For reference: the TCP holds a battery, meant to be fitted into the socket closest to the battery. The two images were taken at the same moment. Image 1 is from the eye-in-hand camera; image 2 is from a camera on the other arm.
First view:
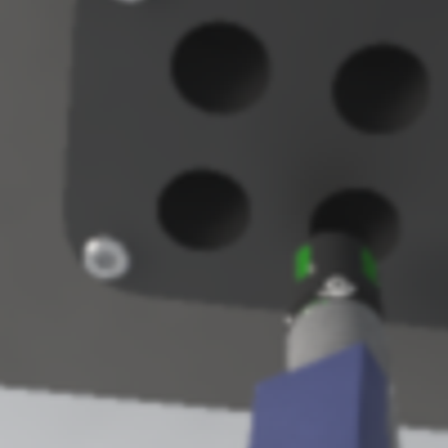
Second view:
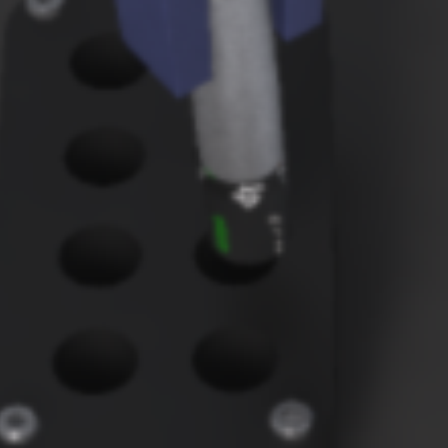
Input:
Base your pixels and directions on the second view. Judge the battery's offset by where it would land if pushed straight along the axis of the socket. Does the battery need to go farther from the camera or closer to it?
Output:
Farther from the camera, by 3 mm.
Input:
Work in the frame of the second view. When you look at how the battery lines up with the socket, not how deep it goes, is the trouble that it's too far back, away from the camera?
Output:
No
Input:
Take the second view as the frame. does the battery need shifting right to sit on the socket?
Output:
no
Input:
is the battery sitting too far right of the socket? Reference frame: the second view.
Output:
yes
